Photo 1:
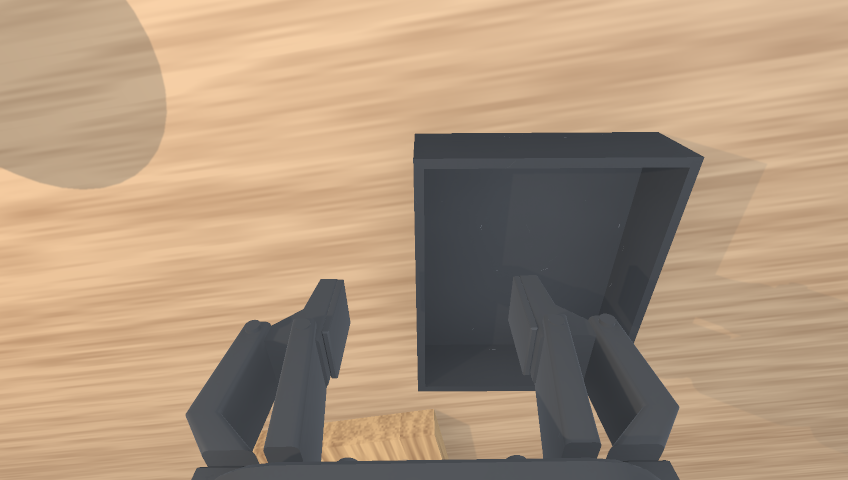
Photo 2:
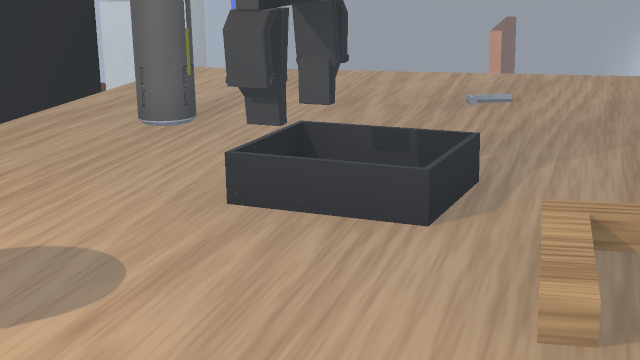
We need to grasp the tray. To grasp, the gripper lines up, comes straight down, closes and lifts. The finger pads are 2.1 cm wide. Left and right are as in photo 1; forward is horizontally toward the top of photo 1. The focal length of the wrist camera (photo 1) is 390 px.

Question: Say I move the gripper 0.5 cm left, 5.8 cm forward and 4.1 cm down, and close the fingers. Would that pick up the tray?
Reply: No.

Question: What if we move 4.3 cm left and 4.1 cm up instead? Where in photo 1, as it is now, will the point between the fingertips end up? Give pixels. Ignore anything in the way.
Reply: (280, 392)

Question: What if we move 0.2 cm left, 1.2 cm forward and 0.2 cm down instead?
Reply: (424, 271)

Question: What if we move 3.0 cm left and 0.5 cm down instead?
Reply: (351, 291)

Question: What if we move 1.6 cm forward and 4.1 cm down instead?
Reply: (427, 212)

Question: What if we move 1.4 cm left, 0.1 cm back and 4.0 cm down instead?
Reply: (397, 244)

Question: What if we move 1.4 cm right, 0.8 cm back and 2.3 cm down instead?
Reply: (460, 281)
